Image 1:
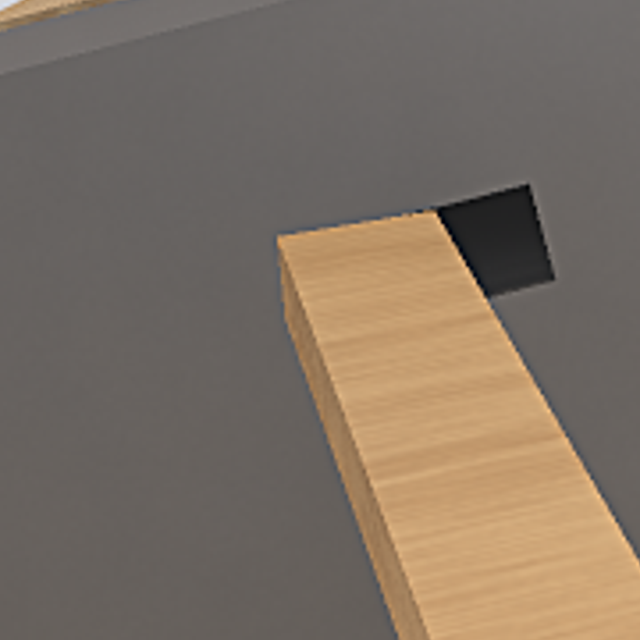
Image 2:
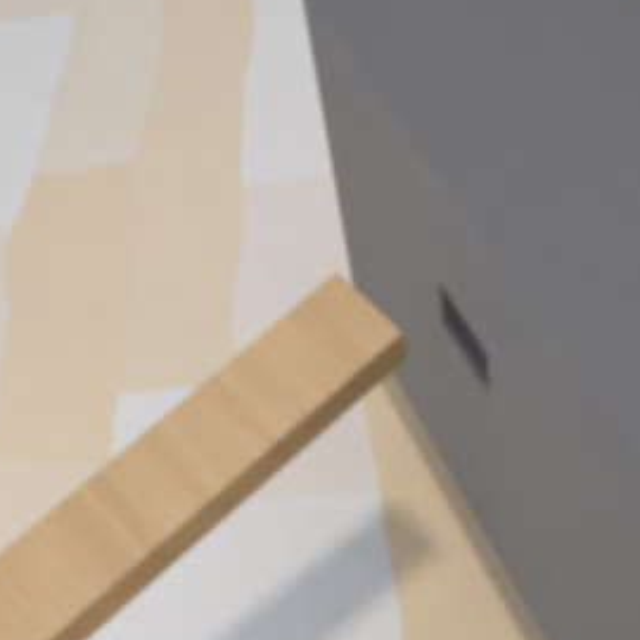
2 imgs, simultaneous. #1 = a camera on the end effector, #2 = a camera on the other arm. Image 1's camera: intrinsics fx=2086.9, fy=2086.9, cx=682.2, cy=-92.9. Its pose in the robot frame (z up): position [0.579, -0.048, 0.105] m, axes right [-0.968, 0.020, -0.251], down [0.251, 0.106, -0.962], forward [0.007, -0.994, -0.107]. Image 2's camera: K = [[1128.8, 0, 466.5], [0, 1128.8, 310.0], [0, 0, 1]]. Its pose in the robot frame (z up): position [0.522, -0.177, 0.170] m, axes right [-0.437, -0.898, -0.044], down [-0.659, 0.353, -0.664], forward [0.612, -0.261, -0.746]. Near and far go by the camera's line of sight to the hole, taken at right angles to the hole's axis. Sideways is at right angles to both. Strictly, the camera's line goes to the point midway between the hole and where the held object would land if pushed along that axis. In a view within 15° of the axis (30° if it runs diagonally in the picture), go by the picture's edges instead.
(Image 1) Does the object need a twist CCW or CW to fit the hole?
It needs an 11° twist CCW.
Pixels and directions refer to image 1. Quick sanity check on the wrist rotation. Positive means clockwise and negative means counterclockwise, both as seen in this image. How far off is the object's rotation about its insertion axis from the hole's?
11°
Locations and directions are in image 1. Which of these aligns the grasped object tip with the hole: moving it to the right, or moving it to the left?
Right
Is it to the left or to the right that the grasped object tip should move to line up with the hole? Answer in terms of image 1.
Right
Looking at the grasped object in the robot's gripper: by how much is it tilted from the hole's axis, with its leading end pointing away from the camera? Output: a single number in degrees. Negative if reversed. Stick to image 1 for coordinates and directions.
-1
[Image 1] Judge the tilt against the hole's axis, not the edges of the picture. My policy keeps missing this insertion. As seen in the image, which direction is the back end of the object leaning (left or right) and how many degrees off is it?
Right, 19 degrees
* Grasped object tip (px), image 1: (360, 264)
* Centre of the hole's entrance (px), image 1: (460, 253)
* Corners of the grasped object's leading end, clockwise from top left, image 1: (277, 237), (434, 210), (440, 290), (285, 318)
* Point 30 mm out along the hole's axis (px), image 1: (422, 375)
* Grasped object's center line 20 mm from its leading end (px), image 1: (413, 379)
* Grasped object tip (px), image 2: (373, 314)
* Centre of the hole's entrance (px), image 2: (464, 339)
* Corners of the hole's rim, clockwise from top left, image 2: (438, 280), (488, 355), (490, 398), (442, 324)
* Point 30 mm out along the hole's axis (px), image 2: (231, 432)
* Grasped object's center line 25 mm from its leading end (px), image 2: (212, 451)
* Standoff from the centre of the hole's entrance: 9 mm
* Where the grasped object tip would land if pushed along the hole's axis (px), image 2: (441, 287)
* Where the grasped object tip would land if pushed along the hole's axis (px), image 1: (375, 232)
